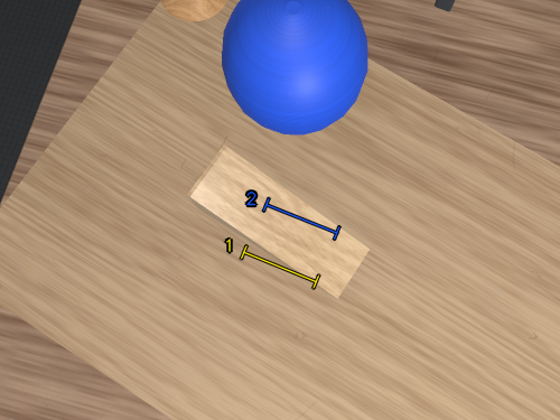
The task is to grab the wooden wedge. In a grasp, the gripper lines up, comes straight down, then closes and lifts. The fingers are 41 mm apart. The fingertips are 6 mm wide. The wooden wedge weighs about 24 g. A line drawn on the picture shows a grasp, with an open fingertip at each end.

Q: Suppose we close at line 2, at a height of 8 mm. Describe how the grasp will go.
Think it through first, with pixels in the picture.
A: Open fingertips: (266, 204) and (336, 232)
Way in: a finger hits the wooden wedge at (253, 187).
Answer: A finger hits the wooden wedge on the way in.
